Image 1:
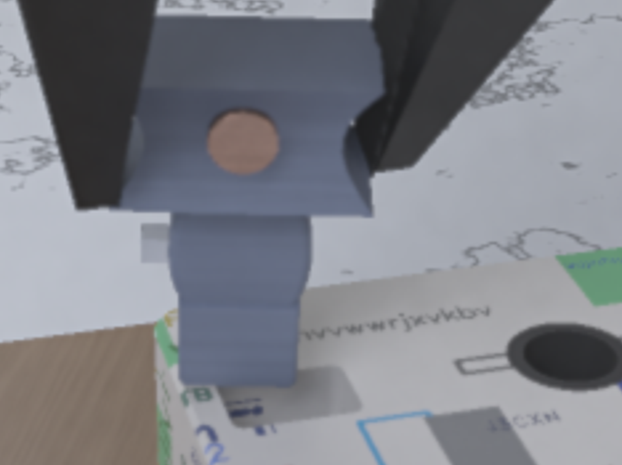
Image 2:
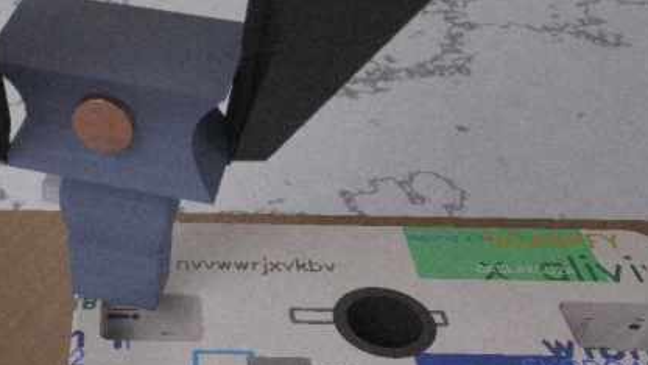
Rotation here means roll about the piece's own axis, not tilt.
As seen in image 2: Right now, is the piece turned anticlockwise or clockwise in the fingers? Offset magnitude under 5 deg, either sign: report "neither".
Clockwise
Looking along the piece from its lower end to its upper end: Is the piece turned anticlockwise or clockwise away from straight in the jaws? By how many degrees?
Anticlockwise, 17 deg
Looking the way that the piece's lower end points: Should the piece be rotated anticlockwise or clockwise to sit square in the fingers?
Anticlockwise
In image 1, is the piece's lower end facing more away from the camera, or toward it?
Away
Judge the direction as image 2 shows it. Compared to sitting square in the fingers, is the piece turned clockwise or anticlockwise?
Clockwise
